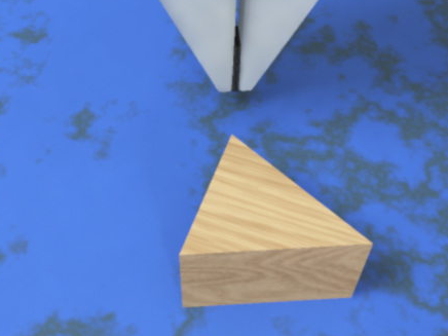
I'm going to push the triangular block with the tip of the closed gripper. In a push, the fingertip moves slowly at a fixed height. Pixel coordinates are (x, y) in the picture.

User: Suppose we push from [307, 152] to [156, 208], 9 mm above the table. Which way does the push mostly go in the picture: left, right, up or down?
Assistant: left

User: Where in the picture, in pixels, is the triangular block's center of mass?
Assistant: [256, 237]

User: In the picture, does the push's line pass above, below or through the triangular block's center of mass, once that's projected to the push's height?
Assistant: Above it

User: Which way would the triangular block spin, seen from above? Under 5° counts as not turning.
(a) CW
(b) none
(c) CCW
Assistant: c
